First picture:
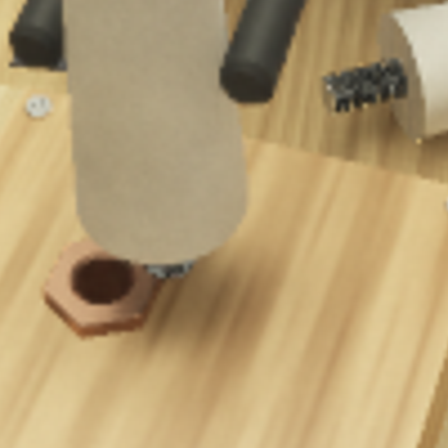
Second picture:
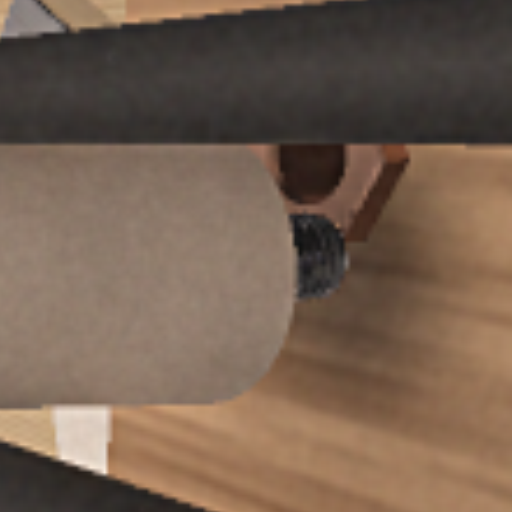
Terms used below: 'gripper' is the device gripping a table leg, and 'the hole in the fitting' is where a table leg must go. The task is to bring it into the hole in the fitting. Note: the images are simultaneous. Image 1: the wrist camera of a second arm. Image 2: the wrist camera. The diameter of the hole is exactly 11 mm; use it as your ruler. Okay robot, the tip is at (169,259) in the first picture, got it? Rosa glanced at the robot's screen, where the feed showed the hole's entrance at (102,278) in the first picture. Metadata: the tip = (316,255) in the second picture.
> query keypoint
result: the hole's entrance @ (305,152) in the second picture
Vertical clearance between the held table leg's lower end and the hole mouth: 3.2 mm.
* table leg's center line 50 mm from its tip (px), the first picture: (149,70)
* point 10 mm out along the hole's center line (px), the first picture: (96,244)
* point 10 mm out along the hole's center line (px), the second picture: (241,152)
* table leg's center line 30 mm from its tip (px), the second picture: (106,265)
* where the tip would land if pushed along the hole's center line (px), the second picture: (337,254)
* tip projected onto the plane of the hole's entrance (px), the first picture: (170,270)
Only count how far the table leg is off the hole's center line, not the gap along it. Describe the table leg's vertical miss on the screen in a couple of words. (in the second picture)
Too far down
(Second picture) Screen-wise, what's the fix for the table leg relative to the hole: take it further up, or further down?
Take it further up on the screen.
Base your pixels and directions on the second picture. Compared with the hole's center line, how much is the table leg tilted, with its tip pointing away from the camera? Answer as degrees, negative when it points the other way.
0
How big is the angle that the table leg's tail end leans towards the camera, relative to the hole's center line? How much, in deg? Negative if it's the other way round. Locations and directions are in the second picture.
0
